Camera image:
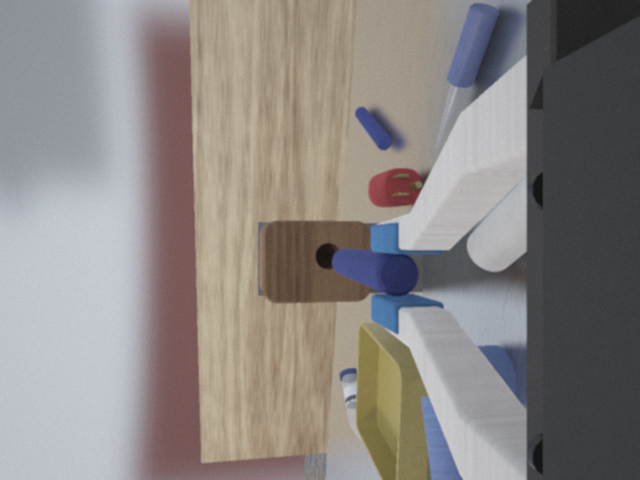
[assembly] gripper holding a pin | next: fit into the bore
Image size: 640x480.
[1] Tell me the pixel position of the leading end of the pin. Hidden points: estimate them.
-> (345, 261)
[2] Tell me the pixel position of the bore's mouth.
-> (328, 256)
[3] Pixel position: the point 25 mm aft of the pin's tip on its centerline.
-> (354, 264)
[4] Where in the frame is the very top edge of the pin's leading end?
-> (345, 250)
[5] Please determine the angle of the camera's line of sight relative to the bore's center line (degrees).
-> 11
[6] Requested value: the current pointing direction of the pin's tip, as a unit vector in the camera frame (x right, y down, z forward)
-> [-0.12, 0.00, 0.99]
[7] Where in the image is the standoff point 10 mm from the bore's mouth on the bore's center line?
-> (331, 256)
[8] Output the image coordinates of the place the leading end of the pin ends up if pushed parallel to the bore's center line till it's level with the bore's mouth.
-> (326, 258)
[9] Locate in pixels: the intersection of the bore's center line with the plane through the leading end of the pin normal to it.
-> (346, 259)
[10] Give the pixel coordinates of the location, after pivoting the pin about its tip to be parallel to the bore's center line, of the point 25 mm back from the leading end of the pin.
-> (357, 264)
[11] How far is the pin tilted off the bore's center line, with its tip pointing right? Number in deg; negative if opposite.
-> 3
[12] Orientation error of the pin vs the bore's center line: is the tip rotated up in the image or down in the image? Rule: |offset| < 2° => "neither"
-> neither
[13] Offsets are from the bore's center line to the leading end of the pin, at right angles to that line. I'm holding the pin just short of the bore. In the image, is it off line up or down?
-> down
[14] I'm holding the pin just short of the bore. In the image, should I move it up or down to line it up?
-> up
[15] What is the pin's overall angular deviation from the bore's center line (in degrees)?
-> 3
